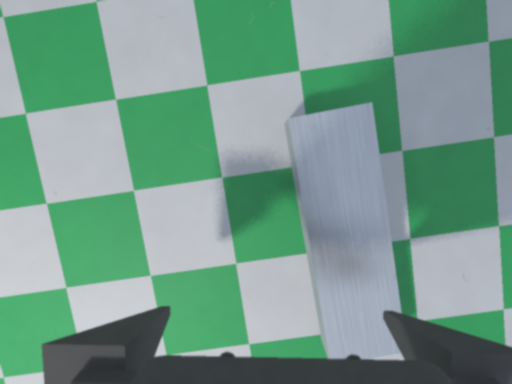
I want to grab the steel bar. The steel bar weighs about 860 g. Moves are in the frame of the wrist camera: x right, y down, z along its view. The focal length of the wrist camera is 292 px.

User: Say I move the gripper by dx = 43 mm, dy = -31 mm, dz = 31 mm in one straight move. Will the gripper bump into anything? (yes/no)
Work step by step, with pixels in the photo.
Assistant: Path of the gripper's tip: [276, 312] to [350, 232]
Height above the table: 40 mm to 6 mm
Nothing is in the way.
Answer: no

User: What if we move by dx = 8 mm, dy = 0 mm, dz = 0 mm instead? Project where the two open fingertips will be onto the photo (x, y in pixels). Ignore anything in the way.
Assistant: [188, 309] and [400, 314]

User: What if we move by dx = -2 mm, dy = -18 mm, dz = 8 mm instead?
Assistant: [172, 265] and [372, 269]
